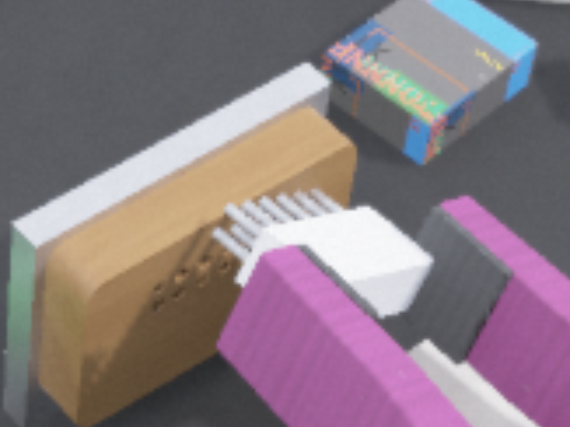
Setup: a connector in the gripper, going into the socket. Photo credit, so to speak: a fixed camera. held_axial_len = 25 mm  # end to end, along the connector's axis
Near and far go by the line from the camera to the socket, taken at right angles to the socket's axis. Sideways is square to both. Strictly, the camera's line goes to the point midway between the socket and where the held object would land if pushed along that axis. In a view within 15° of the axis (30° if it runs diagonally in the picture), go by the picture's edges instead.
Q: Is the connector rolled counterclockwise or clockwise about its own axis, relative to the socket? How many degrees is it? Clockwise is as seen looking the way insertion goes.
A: 29° clockwise

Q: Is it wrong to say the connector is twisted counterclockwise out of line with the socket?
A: Yes

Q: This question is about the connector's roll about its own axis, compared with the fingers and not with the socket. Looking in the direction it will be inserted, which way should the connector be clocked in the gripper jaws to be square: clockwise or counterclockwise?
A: Counterclockwise

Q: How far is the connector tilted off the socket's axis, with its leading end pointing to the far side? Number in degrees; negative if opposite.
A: -2

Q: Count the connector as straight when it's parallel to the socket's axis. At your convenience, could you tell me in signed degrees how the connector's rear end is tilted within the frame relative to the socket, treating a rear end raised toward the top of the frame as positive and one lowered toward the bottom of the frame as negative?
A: +4°

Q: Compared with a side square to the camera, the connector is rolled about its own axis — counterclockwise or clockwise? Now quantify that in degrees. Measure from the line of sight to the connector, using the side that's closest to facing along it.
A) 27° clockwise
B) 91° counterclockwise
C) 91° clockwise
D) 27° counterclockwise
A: D
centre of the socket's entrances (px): (214, 265)
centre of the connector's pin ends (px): (265, 211)
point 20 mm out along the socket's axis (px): (289, 338)
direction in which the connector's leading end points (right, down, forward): [-0.63, -0.57, 0.53]
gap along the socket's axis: 1.2 mm
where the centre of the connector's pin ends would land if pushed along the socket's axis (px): (260, 207)
